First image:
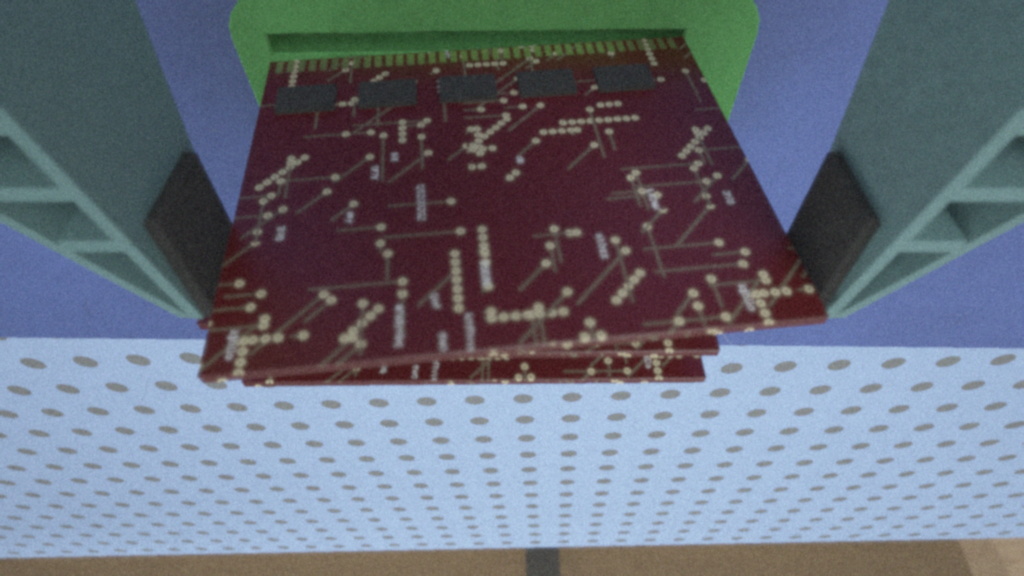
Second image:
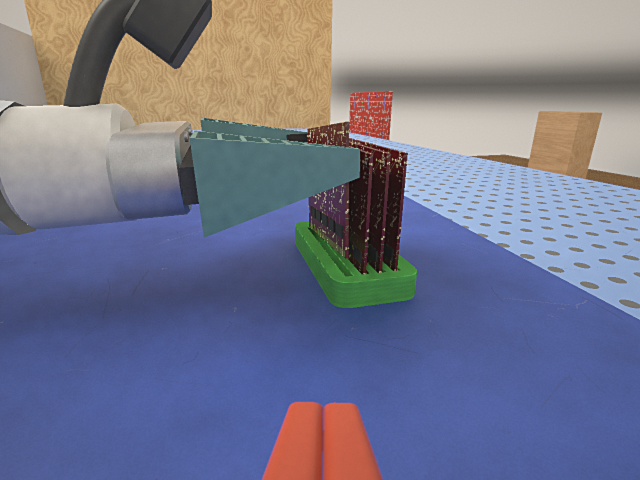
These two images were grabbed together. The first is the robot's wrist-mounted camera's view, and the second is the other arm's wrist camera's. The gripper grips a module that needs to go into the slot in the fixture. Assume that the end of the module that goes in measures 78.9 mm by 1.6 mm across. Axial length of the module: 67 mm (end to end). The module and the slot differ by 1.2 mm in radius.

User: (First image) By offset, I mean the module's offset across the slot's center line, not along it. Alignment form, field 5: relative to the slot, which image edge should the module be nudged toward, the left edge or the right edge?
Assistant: Left edge

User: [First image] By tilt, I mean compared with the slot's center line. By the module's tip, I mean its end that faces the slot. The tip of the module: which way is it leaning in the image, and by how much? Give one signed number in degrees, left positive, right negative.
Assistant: 6.0°

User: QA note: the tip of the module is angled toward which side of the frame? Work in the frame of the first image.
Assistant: Left
